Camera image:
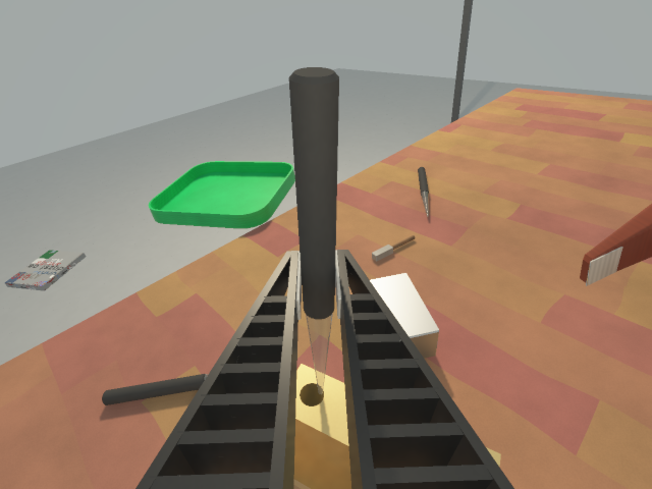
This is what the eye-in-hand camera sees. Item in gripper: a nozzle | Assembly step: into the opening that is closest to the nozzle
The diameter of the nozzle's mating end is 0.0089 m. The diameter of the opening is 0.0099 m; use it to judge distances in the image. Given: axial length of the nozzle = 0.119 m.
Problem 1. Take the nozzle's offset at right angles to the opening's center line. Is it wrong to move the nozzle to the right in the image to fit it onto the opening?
Yes
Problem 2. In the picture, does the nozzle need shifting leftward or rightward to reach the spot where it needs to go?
It needs shifting leftward.
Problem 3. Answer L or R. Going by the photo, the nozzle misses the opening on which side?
R
